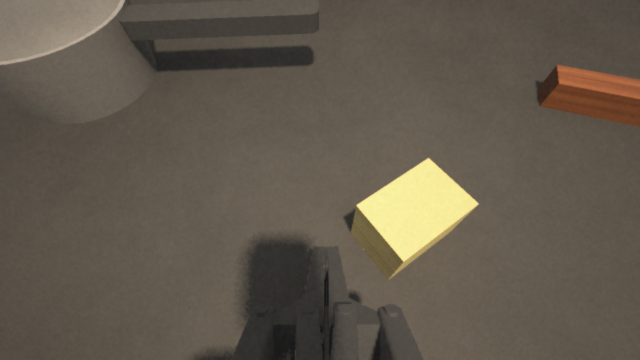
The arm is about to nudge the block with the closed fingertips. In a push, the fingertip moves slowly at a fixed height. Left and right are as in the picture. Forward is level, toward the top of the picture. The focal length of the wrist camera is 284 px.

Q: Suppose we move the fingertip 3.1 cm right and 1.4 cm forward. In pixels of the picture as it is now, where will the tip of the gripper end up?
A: (382, 238)

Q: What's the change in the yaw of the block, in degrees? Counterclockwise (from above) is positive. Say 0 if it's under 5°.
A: 0

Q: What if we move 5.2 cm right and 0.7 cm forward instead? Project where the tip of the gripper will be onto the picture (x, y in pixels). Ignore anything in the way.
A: (425, 251)

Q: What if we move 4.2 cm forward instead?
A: (325, 192)

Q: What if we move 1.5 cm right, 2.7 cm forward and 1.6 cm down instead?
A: (349, 226)

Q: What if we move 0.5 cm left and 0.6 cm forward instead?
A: (315, 252)

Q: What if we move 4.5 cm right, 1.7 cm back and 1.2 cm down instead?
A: (412, 303)

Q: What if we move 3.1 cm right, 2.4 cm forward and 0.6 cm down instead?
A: (379, 225)
